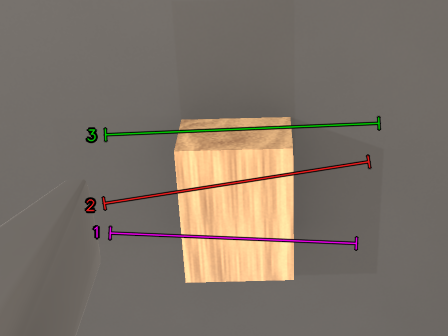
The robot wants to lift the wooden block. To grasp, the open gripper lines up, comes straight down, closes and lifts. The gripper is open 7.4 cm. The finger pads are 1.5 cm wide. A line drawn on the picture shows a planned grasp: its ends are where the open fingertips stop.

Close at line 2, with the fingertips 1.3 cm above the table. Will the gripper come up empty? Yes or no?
No
